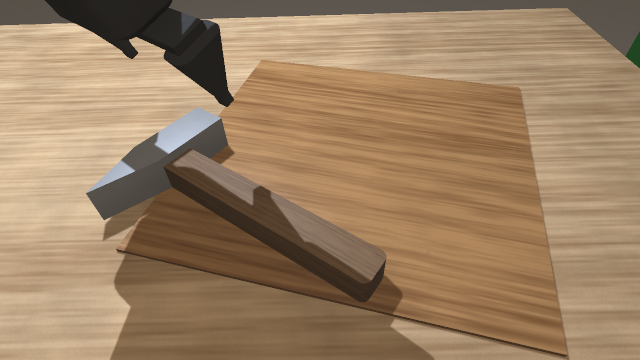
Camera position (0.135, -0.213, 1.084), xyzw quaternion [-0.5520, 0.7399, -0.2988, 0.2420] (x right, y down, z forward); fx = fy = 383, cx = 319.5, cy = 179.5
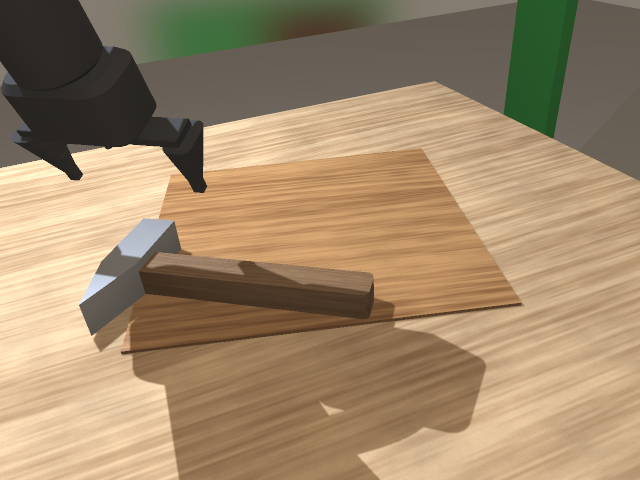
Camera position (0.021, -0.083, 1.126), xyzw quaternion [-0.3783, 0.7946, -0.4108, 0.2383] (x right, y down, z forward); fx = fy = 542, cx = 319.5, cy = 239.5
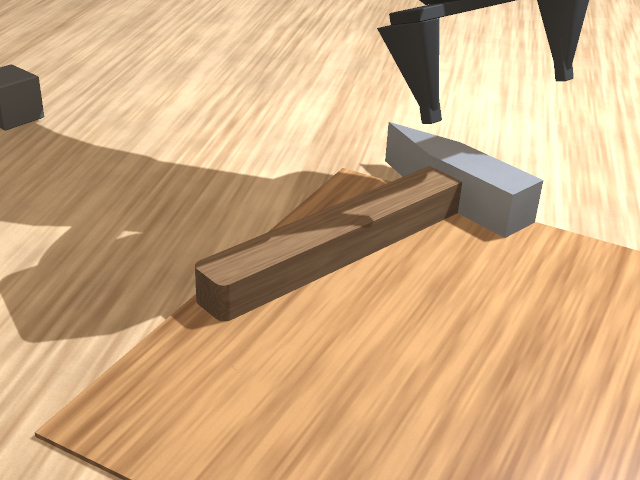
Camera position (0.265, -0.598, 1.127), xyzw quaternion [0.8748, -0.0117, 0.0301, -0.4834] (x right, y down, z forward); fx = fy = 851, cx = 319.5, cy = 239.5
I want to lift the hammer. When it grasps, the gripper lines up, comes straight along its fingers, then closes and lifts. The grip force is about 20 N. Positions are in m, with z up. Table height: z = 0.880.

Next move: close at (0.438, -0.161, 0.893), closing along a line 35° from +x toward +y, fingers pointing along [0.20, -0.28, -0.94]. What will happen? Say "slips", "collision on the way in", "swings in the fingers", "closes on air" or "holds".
collision on the way in
